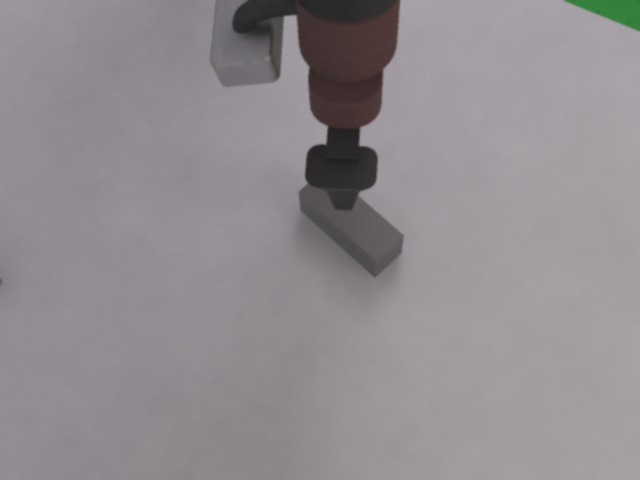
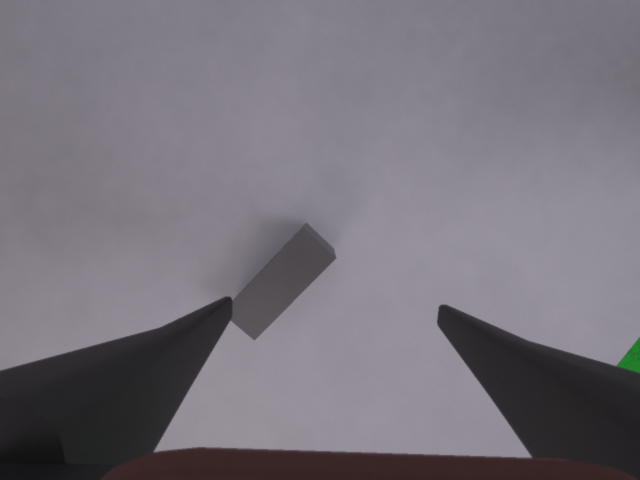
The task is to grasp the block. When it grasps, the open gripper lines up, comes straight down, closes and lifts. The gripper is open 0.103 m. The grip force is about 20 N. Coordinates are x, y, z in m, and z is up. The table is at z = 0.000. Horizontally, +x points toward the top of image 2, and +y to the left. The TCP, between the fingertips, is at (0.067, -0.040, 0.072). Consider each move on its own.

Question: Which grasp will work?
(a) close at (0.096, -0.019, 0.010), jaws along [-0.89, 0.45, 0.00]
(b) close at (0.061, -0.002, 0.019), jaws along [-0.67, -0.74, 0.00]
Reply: (b)

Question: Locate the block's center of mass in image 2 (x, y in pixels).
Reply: (281, 278)
